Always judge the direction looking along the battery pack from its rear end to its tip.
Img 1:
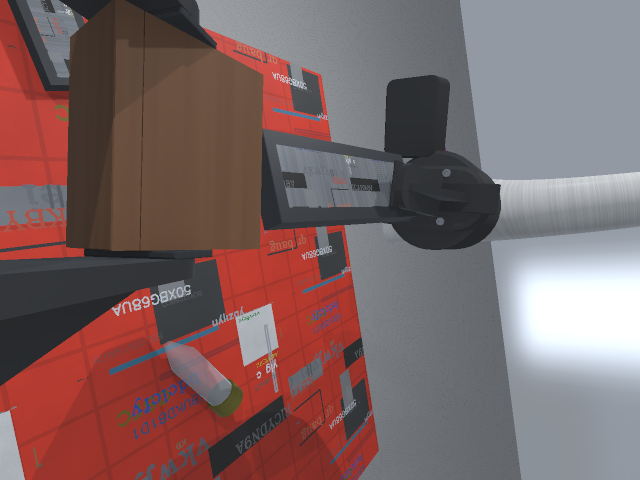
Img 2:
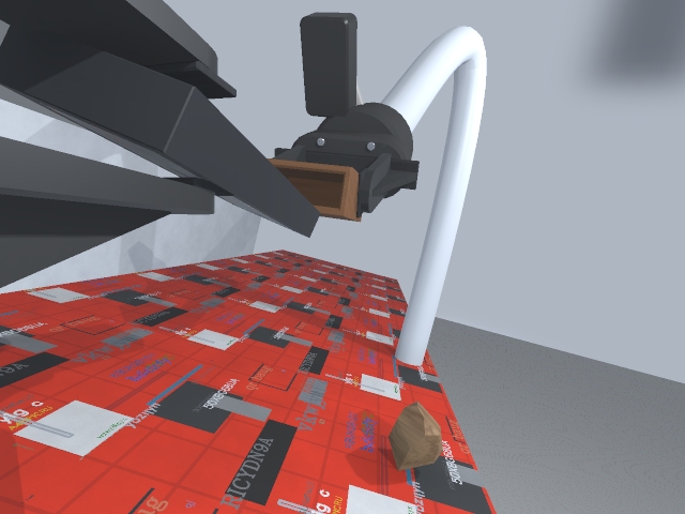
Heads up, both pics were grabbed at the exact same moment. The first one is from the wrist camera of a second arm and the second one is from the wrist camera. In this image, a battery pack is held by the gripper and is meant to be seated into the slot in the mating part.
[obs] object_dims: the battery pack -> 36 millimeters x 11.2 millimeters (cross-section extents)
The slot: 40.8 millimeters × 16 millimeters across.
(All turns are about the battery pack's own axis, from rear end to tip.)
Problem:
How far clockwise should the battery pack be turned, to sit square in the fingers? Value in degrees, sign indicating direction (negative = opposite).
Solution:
-21
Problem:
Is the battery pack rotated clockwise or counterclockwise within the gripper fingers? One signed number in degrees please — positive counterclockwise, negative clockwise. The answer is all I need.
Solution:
-21
